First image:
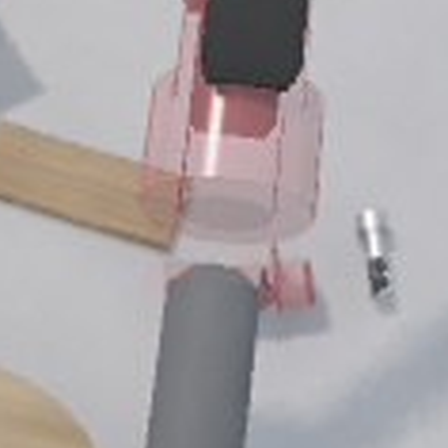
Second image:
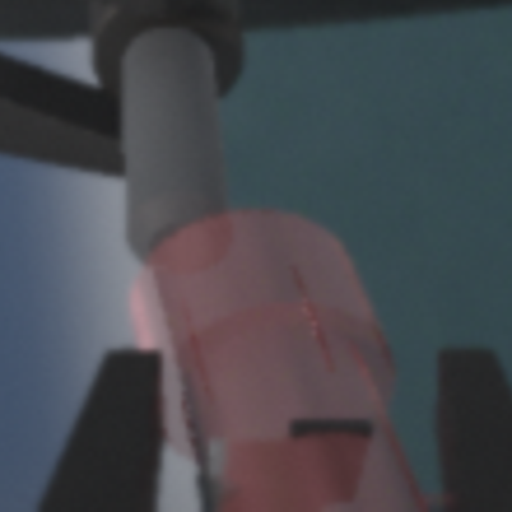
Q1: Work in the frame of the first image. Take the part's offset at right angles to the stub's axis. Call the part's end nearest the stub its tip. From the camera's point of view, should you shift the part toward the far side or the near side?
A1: The near side

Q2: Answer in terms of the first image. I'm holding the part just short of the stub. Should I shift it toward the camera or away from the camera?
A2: I should shift it toward the camera.

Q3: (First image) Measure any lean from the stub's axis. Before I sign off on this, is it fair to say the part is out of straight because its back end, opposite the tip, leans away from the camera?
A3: Yes

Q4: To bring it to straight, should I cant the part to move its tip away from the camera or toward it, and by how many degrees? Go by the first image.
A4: Tip away from the camera, 7°
